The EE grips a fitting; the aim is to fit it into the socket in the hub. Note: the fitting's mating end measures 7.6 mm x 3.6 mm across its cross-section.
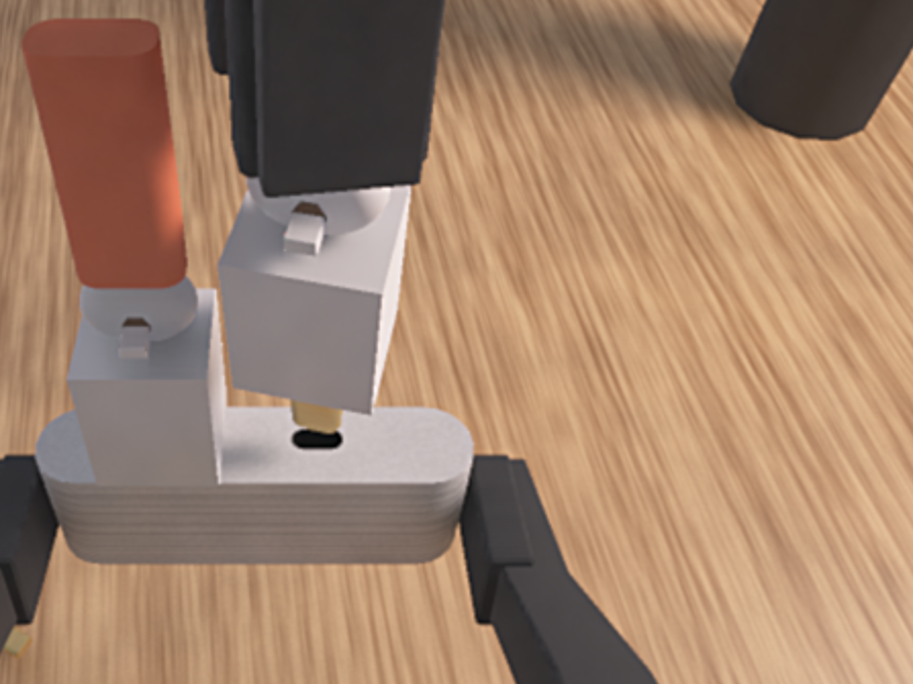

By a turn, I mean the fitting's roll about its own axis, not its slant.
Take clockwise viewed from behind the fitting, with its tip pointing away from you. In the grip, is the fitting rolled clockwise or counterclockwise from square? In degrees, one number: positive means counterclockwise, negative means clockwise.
-25
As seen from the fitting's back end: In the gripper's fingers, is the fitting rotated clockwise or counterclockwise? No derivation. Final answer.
Clockwise
